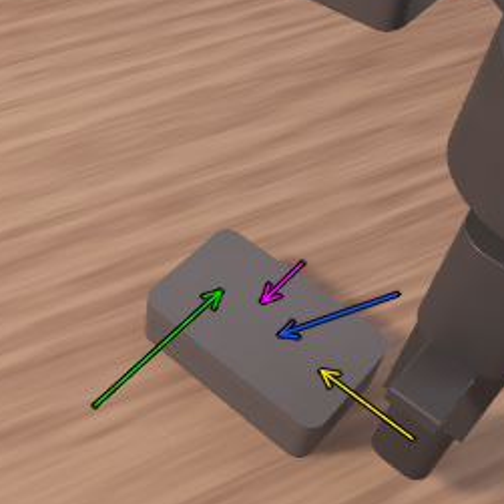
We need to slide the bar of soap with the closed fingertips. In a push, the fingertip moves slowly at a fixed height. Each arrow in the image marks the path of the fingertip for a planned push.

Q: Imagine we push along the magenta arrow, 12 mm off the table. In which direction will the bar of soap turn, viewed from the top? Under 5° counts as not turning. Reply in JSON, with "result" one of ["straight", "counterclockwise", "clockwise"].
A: {"result": "counterclockwise"}
